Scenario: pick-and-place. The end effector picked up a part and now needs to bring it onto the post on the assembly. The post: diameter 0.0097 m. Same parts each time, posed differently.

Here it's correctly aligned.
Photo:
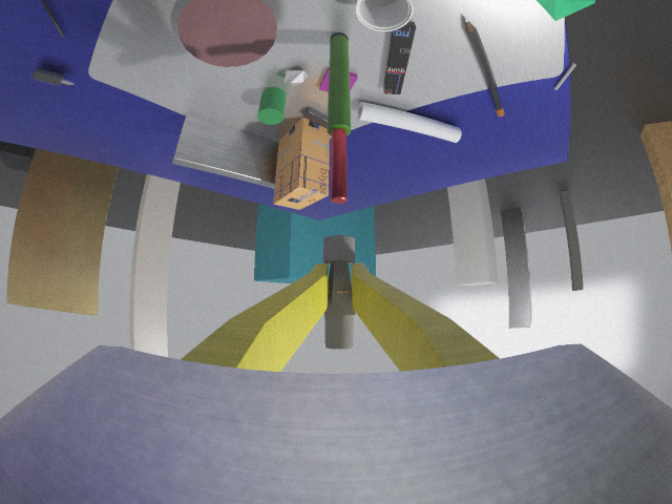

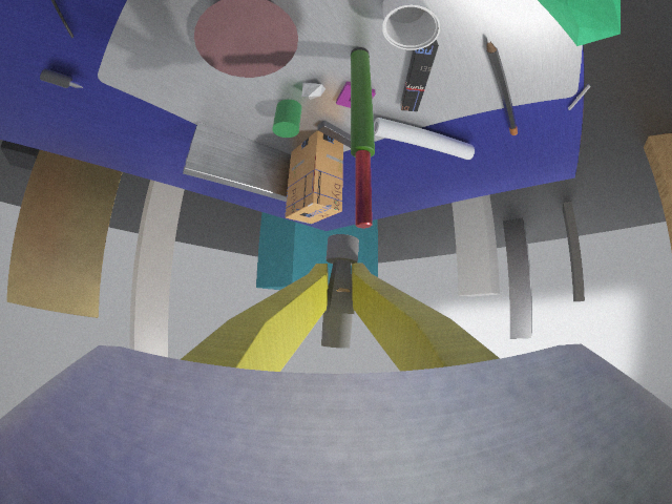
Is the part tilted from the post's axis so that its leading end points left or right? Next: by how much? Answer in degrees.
Right, 3°
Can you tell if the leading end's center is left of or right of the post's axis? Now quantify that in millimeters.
Left, 12 mm
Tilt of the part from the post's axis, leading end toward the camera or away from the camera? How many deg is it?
Away, 4°

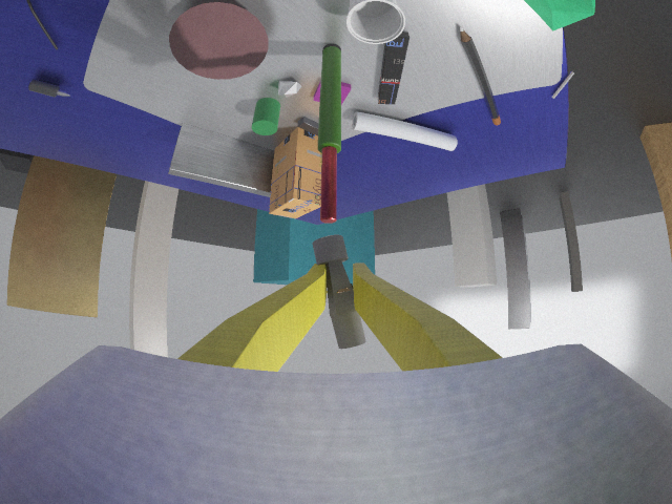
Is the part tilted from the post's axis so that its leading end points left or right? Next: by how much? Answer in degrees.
Left, 13°
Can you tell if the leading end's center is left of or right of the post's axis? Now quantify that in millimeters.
0 mm
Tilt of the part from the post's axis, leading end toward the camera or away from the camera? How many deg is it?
Away, 2°

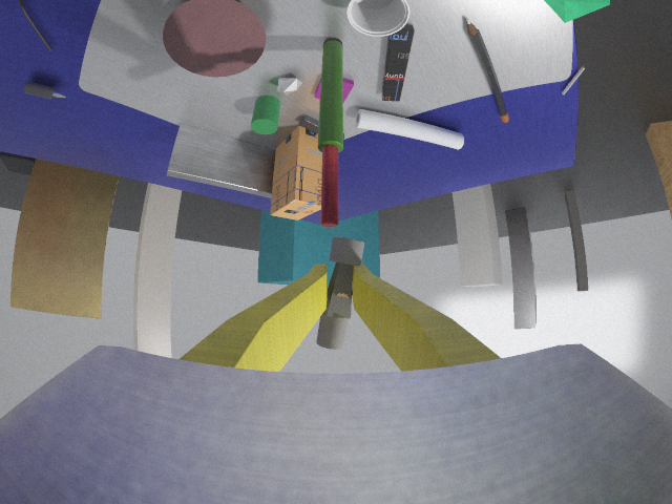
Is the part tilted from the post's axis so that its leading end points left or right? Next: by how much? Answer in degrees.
Right, 10°
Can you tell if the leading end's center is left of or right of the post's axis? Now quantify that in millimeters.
Right, 10 mm
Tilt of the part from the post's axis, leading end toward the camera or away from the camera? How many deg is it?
Toward, 8°

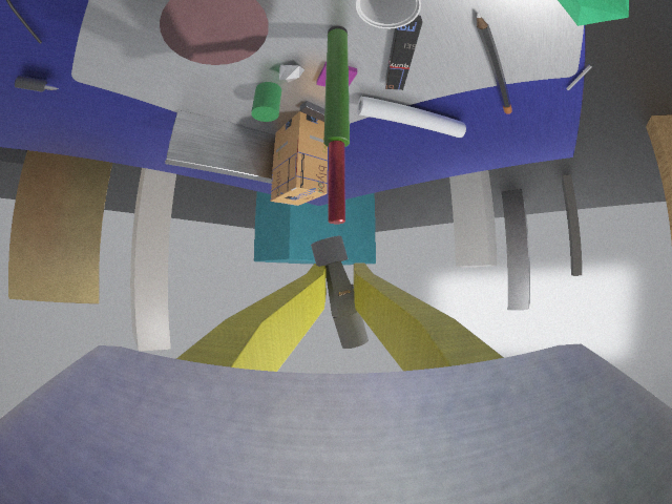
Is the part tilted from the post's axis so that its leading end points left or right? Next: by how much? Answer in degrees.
Left, 15°
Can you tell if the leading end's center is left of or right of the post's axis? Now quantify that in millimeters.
Left, 6 mm
